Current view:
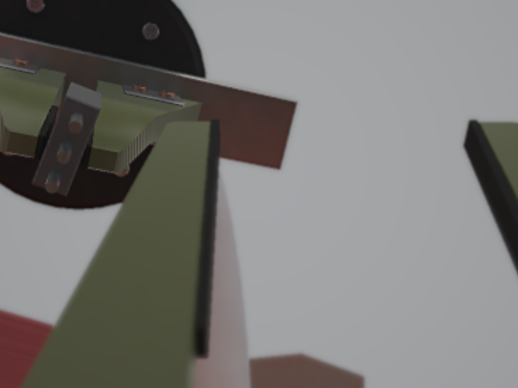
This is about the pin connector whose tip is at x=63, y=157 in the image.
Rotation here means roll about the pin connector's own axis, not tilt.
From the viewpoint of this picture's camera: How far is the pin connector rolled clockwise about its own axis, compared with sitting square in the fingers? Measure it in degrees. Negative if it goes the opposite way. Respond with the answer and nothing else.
10
